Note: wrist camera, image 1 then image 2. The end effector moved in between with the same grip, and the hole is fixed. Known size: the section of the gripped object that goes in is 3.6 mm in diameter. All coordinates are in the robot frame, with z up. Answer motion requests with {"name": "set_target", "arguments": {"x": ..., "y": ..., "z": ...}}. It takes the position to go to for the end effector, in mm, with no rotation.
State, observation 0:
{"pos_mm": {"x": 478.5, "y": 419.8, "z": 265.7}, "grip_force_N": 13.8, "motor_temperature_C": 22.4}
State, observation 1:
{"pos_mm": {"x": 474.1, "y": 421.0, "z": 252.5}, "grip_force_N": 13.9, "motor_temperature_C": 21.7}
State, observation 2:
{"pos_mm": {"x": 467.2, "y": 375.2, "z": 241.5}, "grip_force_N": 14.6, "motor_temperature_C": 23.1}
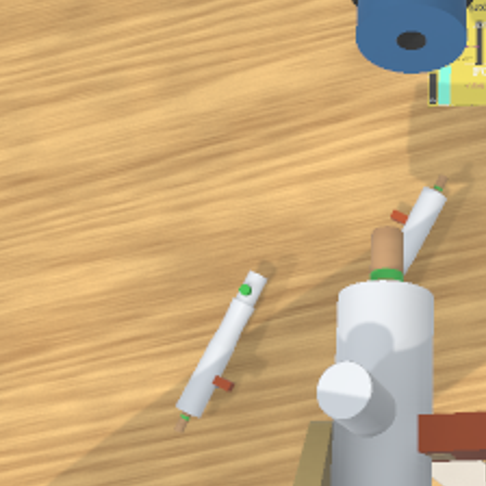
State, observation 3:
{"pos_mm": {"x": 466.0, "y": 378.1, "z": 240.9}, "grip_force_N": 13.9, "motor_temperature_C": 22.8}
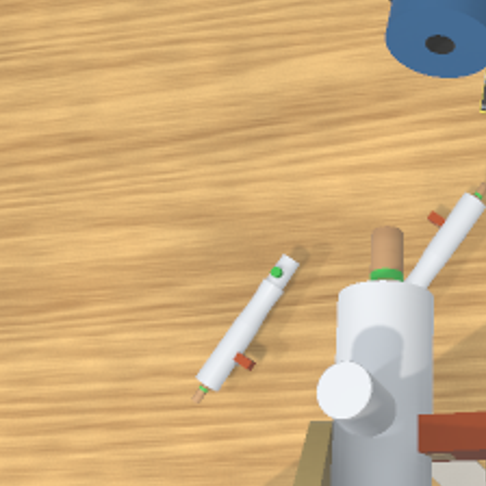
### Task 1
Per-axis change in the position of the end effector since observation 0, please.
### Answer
{"x": -12.5, "y": -41.7, "z": -24.8}
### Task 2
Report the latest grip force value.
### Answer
13.9 N
